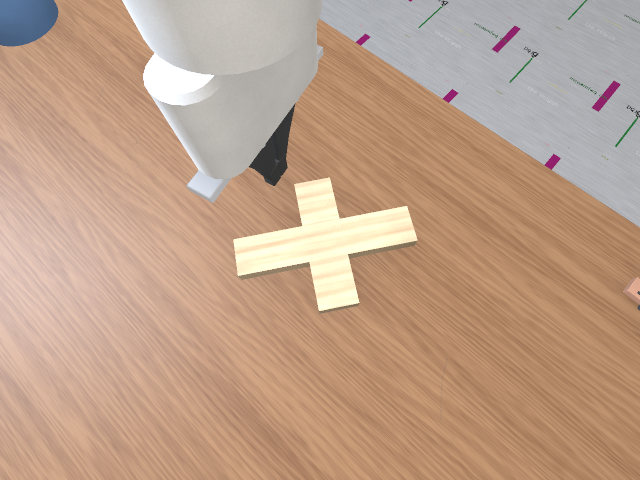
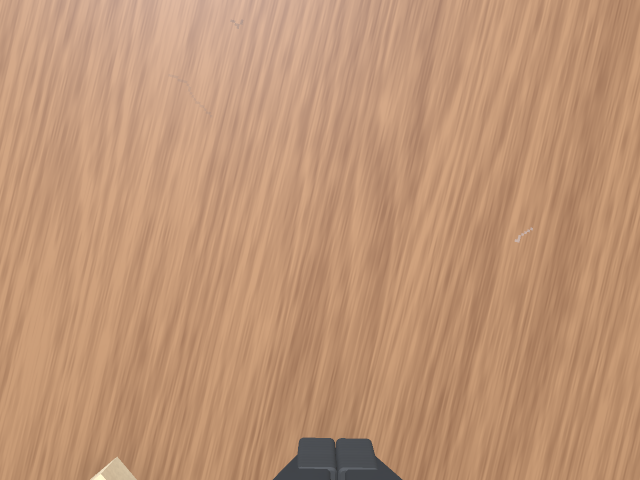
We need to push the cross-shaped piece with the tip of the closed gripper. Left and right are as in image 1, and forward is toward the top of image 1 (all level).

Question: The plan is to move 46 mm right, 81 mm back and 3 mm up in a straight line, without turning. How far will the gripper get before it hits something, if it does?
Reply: About 15 mm
